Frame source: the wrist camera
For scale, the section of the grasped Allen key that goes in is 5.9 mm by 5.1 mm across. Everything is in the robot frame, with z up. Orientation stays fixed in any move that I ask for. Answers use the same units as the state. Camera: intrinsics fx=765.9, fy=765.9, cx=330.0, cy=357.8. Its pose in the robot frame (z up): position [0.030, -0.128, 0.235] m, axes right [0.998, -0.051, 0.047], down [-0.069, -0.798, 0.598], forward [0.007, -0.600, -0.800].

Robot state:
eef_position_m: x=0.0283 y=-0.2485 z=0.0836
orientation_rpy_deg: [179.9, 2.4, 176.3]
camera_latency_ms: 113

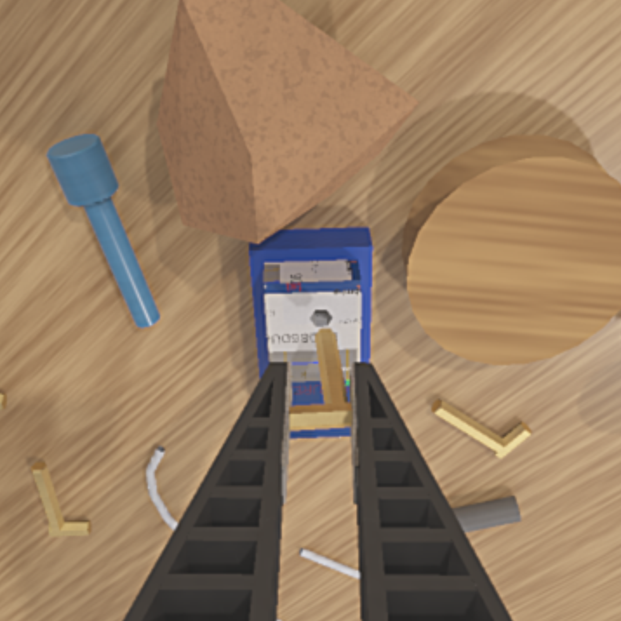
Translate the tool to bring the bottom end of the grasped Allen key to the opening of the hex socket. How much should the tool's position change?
x=-0.0007 y=-0.0009 z=-0.0096
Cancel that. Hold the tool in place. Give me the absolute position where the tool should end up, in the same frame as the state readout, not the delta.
x=0.0283 y=-0.2485 z=0.0836
